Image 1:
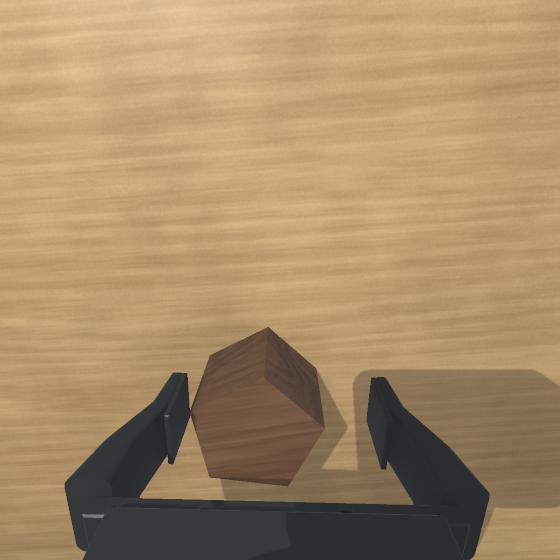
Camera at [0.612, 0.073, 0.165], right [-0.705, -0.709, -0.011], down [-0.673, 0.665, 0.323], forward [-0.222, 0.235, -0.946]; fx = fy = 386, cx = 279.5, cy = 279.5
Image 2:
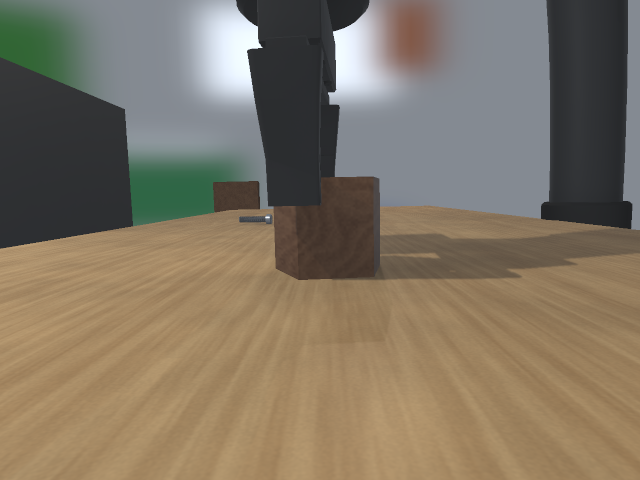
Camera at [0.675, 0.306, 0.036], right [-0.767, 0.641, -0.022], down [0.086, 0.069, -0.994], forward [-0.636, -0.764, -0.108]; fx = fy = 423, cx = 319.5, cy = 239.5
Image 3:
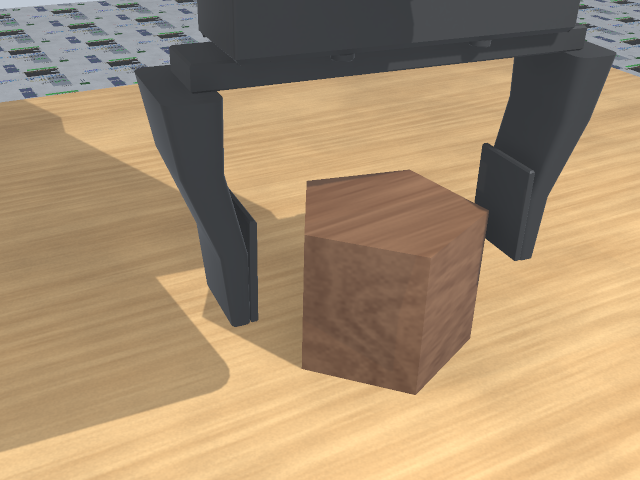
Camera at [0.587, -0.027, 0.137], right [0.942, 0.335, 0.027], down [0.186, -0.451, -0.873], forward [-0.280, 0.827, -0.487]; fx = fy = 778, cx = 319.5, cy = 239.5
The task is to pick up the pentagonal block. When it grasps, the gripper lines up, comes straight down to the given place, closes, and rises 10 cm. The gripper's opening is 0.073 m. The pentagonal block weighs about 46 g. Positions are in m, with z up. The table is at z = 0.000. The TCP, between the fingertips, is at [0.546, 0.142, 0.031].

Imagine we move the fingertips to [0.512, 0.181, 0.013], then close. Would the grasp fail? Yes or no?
Yes

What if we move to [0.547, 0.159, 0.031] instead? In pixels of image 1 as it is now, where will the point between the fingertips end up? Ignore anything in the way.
[249, 418]

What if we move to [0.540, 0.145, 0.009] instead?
[284, 378]

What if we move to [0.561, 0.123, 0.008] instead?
[285, 317]

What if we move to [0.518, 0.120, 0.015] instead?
[356, 381]
